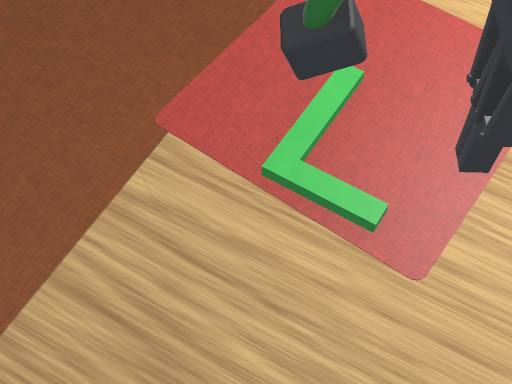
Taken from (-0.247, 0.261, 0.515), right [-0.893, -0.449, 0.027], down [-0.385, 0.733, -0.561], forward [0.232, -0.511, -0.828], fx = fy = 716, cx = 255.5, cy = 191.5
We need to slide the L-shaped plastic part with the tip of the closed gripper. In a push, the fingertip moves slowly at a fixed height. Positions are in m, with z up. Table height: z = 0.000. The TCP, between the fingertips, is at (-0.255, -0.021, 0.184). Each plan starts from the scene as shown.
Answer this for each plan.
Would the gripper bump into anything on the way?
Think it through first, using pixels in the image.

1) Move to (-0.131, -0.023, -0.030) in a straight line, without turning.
Path of the gripper's tip: (471, 160) to (266, 251)
Height above the table: 0.184 m to -0.030 m
After 0.214 m, a finger hits the table at (276, 242).
Answer: Yes.

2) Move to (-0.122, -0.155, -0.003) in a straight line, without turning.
Path of the gripper's tip: (471, 160) to (321, 124)
Height above the table: 0.184 m to -0.003 m
After 0.244 m, a finger hits the L-shaped plastic part at (319, 125).
Answer: Yes.
